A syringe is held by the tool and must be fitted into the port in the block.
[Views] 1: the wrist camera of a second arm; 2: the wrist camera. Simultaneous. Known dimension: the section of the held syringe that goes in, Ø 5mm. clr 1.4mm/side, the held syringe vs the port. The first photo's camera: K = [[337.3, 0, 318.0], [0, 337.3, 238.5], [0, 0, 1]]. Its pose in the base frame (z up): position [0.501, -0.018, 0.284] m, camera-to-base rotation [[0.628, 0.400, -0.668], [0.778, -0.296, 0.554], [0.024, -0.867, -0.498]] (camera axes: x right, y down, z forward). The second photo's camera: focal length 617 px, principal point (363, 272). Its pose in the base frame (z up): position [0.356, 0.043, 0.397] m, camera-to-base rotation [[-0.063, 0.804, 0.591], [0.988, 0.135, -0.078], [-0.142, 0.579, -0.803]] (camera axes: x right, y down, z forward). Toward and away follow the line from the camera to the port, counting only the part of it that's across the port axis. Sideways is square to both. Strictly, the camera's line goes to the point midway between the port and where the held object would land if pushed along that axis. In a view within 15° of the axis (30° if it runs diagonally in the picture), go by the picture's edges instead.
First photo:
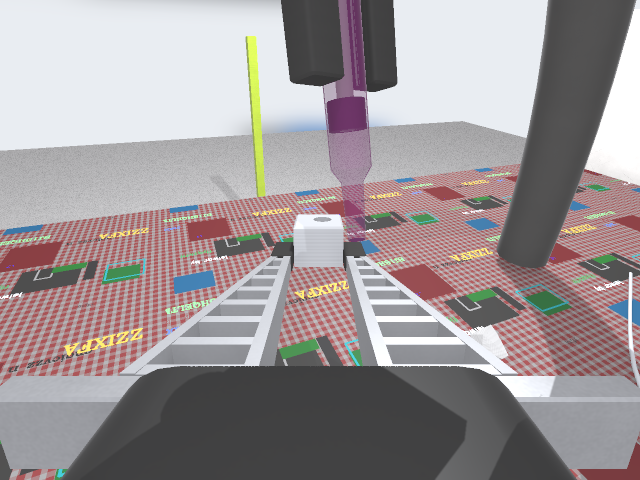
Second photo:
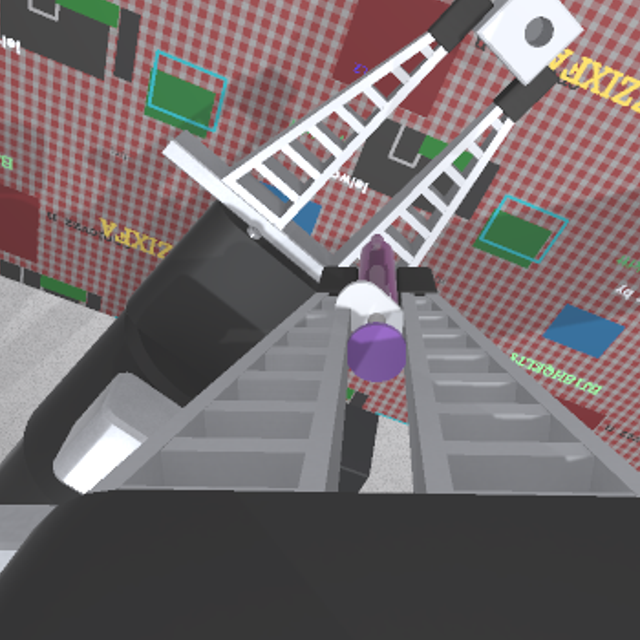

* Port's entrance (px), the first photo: (322, 219)
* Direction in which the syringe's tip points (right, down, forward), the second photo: [0.02, -0.31, 0.95]
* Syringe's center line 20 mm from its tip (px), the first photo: (349, 149)
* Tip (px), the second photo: (377, 240)

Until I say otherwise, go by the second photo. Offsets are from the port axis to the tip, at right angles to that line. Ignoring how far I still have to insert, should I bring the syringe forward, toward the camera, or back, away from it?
I should bring it forward.
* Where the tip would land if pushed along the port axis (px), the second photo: (377, 221)
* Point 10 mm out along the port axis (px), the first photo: (322, 196)
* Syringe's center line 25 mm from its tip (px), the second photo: (377, 265)
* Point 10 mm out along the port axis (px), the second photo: (547, 36)
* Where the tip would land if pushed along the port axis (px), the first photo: (354, 297)

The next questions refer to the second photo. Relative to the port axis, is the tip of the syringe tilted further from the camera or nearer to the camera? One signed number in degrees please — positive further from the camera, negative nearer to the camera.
8

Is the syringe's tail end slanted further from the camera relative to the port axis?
No
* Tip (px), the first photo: (356, 239)
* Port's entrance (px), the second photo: (539, 32)

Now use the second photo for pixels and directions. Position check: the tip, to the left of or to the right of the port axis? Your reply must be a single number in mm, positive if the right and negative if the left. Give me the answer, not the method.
-62.2
